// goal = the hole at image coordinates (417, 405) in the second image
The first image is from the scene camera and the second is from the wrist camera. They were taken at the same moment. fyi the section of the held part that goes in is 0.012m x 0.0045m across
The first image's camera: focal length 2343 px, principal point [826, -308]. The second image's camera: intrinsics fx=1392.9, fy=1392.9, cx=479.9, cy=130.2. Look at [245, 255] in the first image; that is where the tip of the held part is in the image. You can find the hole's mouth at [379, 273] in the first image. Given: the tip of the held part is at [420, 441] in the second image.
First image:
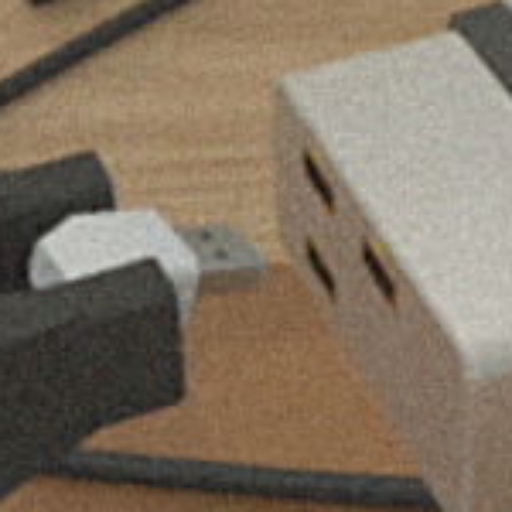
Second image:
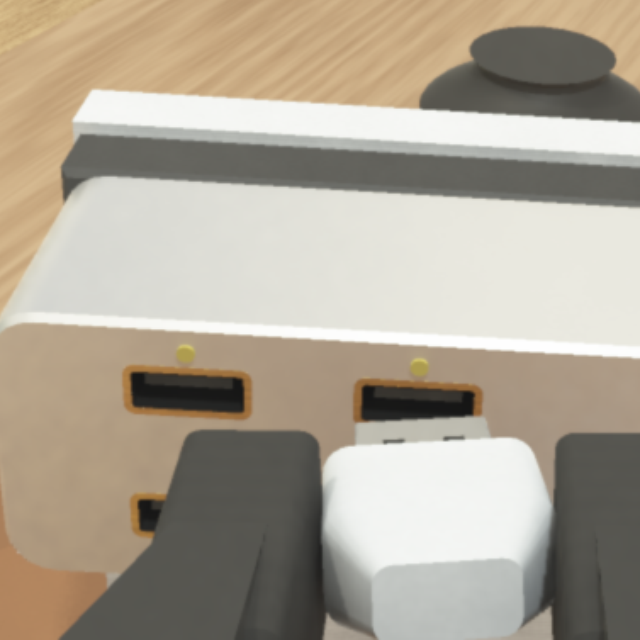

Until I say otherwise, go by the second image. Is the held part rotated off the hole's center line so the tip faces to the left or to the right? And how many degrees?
5° left
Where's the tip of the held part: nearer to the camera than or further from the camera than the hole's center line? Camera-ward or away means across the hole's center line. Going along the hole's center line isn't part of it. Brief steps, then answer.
The second image: tip at [420, 441], hole at [417, 405]
The first image: tip at [245, 255], hole at [379, 273]
Let g be the gap along the axis, d the offset away from the second image's camera, and s the offset to the right in the second image
s ≈ 0.6 mm
In the second image it looks 3.2 mm out along the axis: 0.61 g + 0.8 d = 3.2
In the first image it looks 17.7 mm out along the axis: 0.96 g + 0.2 d - 0.21 s = 17.7
Solving: g = 21.1 mm, d = -12.1 mm
So: Nearer
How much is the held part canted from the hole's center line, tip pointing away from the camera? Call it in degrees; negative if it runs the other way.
17
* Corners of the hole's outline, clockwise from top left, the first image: [363, 237], [394, 285], [395, 310], [363, 262]
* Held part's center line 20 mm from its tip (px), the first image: [116, 270]
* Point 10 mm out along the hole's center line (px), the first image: [316, 293]
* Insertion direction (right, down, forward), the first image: [0.85, -0.17, 0.51]
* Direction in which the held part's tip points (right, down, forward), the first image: [0.73, 0.06, 0.68]
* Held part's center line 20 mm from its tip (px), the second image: [437, 538]
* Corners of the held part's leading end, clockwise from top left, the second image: [354, 422], [485, 415], [485, 461], [356, 468]
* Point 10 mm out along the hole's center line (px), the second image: [412, 465]
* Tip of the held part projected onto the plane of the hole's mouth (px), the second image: [430, 314]
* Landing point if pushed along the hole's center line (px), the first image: [380, 214]
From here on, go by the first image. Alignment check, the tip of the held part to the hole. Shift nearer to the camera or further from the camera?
Further
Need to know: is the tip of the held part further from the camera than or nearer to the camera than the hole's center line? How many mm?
8.5 mm nearer
